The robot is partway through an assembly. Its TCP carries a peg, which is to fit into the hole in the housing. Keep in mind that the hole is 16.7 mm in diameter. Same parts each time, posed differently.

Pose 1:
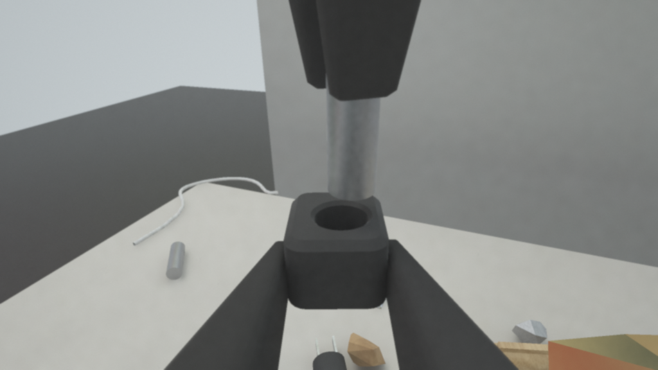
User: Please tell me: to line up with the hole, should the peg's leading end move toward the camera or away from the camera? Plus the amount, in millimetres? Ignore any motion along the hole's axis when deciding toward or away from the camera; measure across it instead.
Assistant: Toward, 0.3 mm
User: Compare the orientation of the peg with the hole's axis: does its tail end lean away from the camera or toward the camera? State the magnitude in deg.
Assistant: Toward, 3 deg
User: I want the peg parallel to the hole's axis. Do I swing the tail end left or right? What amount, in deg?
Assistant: Left, 1 deg
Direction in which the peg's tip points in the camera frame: [0.01, 0.89, 0.46]

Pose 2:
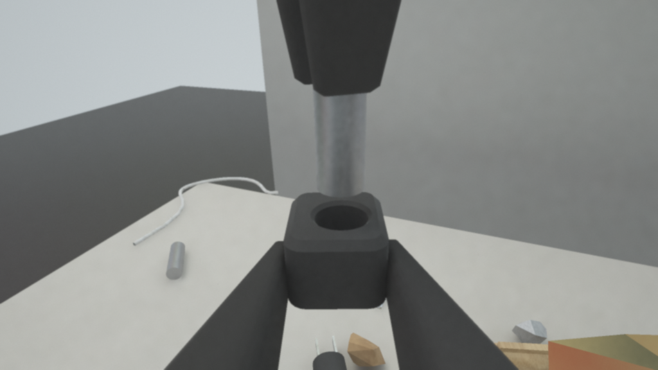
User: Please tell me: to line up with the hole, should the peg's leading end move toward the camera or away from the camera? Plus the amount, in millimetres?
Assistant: 0.0 mm
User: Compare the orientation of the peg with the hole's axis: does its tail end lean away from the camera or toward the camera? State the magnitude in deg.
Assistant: 0 deg
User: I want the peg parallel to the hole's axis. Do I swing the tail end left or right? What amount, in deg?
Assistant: 0 deg
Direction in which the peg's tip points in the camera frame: [0.02, 0.91, 0.41]

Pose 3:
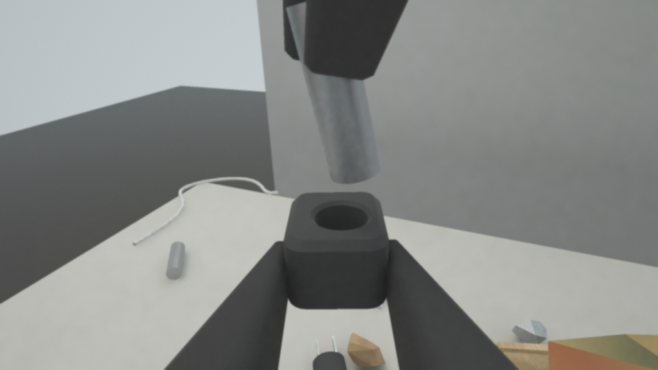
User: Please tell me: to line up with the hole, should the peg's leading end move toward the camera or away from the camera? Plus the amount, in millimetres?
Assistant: Away, 3.9 mm
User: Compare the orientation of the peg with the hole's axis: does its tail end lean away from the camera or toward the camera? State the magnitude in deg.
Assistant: Toward, 1 deg
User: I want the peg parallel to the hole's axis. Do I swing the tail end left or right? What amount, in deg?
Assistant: Right, 12 deg
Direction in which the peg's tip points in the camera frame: [0.24, 0.88, 0.41]

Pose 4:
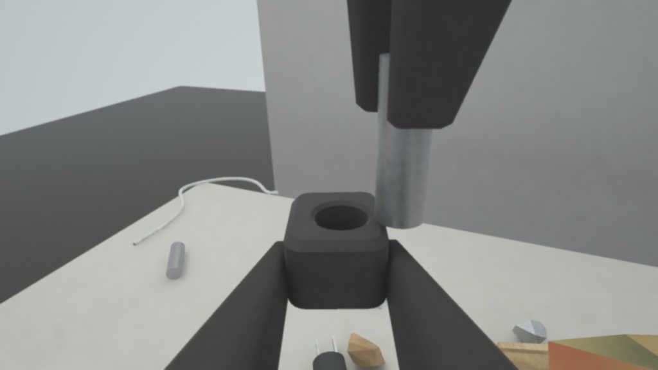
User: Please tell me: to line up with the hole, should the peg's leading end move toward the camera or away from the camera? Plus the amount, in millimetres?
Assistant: Away, 3.8 mm
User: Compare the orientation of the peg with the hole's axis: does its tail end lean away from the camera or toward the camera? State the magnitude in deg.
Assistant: Away, 1 deg
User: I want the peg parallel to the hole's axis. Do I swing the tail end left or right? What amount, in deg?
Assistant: 0 deg
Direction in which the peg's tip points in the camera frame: [0.02, 0.91, 0.40]
